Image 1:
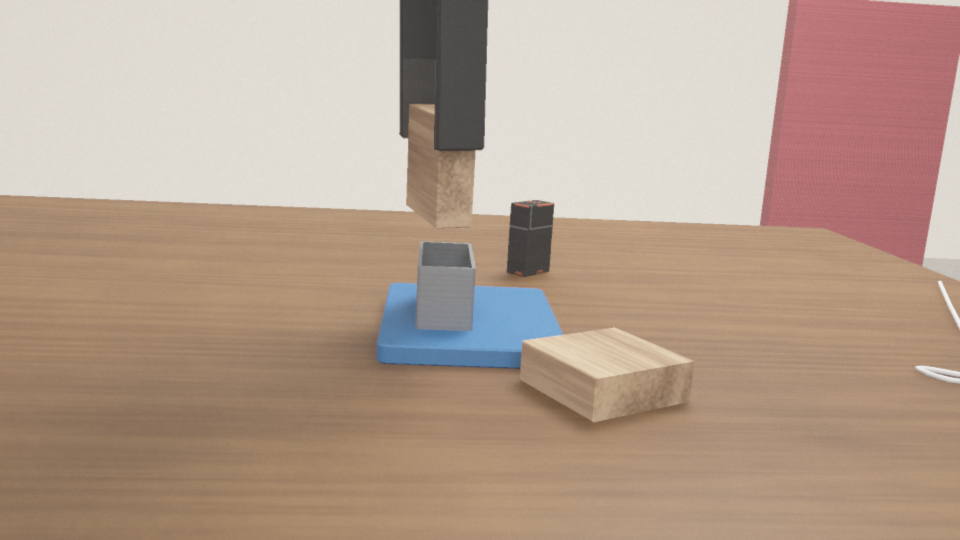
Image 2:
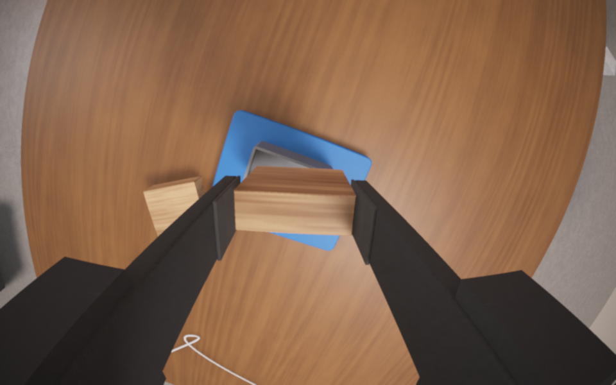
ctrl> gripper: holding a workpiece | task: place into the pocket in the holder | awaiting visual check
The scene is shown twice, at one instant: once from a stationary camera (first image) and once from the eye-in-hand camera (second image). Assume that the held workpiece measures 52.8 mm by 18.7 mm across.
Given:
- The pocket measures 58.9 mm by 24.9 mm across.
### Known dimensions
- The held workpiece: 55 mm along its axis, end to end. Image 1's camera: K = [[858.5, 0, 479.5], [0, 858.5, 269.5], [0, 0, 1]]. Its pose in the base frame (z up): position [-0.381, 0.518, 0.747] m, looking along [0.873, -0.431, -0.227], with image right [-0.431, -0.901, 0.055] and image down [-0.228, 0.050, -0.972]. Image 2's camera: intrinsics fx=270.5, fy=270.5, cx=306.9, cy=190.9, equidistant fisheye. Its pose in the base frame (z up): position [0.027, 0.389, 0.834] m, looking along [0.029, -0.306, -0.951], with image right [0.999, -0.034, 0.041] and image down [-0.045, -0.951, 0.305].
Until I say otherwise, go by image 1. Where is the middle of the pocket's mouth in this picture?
(446, 254)

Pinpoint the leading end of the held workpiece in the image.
(437, 215)

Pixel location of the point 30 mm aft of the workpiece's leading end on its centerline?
(439, 159)

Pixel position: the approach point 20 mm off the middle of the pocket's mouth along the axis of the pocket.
(447, 216)

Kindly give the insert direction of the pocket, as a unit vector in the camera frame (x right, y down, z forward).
[-0.05, 0.97, 0.23]

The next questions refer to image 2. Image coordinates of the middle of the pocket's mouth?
(290, 179)

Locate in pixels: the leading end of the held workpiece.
(299, 182)

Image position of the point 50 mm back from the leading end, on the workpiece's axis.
(294, 210)

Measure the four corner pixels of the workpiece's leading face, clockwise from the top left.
(258, 166), (341, 170), (339, 197), (258, 193)

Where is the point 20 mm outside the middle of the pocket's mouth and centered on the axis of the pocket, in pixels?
(289, 188)

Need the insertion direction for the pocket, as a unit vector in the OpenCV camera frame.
[-0.04, -0.31, 0.95]

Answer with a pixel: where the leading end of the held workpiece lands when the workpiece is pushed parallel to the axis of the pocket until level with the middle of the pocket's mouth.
(298, 174)

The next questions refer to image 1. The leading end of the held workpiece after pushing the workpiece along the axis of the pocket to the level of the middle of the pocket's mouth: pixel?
(435, 251)

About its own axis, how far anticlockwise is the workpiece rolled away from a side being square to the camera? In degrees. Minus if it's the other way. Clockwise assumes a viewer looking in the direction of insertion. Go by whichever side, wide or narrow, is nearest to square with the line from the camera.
19

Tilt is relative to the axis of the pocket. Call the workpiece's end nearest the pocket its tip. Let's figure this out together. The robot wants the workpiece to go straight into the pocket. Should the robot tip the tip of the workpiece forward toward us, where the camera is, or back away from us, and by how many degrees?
Forward toward us, 3 degrees.

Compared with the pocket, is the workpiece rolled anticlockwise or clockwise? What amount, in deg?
anticlockwise, 18°

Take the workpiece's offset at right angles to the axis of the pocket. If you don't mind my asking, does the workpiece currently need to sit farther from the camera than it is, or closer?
closer

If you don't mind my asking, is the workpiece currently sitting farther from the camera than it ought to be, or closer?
farther

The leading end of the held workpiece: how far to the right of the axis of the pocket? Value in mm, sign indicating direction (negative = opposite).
-5.6

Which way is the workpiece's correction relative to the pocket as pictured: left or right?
Right

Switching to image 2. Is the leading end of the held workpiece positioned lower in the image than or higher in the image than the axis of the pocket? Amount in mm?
higher, 3.6 mm

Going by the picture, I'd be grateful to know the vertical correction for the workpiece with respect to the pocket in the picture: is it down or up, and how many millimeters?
Down, 3.6 mm
